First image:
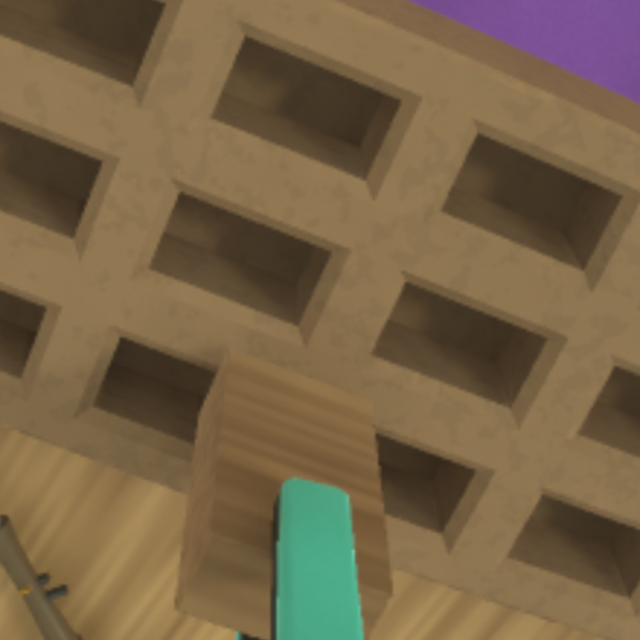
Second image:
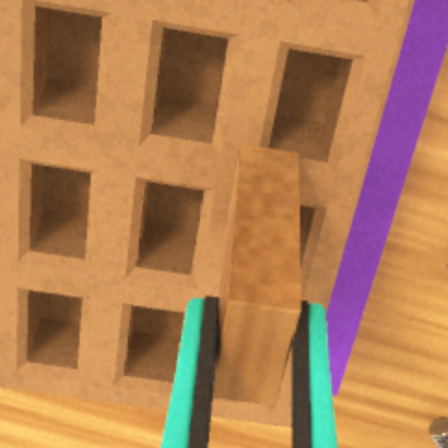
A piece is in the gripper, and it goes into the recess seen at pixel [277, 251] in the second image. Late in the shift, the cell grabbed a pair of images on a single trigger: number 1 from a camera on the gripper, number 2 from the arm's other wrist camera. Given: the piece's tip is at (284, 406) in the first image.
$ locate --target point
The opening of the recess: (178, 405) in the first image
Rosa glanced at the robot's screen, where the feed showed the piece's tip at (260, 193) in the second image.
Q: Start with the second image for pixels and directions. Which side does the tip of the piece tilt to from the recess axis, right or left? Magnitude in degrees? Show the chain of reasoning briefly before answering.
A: Tip at (260, 193)
30 mm back along its center line: (256, 283)
If it were straight, that would be at (256, 283)
The difference has a component of 0.0 px right
At about 5.51 px/mm, that's 0.0 / 5.51 = 0.0 mm
Its tail end leans asin(0.0 / 30) = 0° that way
Answer: 0°
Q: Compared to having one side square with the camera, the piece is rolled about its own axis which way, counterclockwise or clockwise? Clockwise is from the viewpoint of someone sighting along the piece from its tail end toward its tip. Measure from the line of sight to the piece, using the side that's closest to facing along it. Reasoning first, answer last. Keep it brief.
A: Across its tip, its midline runs from (235, 189) to (286, 197)
Square to the camera, that would run from (234, 192) to (286, 194)
So it's rolled about 8° clockwise
Answer: Clockwise
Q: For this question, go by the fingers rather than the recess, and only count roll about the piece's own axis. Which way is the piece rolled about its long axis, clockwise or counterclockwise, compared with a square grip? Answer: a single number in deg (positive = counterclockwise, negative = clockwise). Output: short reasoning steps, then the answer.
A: Across its tip, its midline runs from (235, 189) to (286, 197)
Square in the fingers, that would run from (234, 192) to (286, 194)
So it's rolled about 8° clockwise
Answer: -8
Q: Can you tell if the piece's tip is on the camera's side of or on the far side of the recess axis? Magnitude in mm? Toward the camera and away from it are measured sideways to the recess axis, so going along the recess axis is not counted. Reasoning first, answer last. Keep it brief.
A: The second image: tip at (260, 193), recess at (277, 251)
The first image: tip at (284, 406), recess at (178, 405)
Let g be the gap along the axis, d the offset away from the second image's camera, and s the offset to the right in the second image
s ≈ -3.8 mm
In the second image it looks -12.1 mm out along the axis: 0.59 g + 0.8 d + 0.01 s = -12.1
In the first image it looks 15.3 mm across the axis (right is positive): -1.0 d - 0.07 s = 15.3
Solving: g = -0.1 mm, d = -15.0 mm
Answer: Camera's side, 15.0 mm
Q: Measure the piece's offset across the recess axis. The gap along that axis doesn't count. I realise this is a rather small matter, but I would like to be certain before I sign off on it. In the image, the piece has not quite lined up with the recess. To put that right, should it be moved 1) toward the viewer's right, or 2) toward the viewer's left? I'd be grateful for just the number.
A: 1
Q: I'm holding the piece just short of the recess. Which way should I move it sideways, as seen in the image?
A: Right.
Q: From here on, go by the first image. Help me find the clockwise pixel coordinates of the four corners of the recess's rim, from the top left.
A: (119, 341), (267, 398), (235, 466), (90, 412)
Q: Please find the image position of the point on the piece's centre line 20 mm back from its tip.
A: (284, 474)
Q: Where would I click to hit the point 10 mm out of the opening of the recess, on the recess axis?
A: (172, 438)
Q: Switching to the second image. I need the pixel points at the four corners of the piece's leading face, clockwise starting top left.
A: (243, 144), (296, 153), (277, 238), (227, 230)
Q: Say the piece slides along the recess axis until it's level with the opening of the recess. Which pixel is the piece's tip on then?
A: (260, 192)
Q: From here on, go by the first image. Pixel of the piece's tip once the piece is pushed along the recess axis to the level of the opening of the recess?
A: (284, 405)
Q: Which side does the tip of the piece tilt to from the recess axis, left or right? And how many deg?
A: 0°
